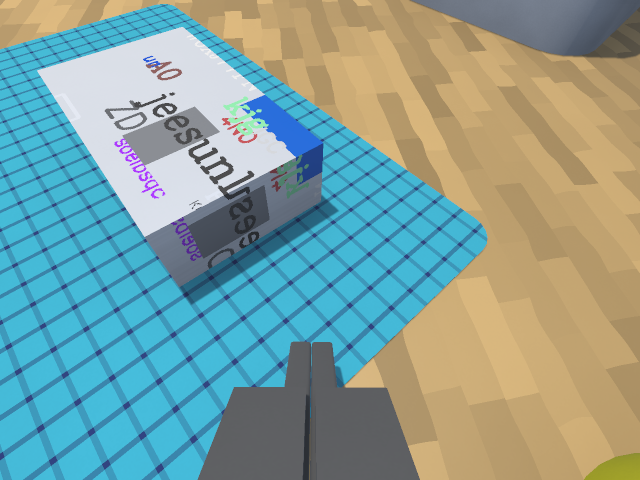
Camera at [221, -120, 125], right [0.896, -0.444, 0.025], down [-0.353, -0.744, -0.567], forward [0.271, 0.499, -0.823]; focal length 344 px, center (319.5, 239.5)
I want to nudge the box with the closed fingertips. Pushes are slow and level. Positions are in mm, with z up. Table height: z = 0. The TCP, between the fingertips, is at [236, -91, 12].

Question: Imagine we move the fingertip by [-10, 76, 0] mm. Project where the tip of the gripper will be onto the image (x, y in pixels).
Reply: [213, 203]

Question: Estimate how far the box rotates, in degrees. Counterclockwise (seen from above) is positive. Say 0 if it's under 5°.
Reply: 0

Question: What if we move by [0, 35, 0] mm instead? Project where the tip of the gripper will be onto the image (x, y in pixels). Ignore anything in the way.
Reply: [271, 270]

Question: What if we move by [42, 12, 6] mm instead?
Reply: [402, 266]
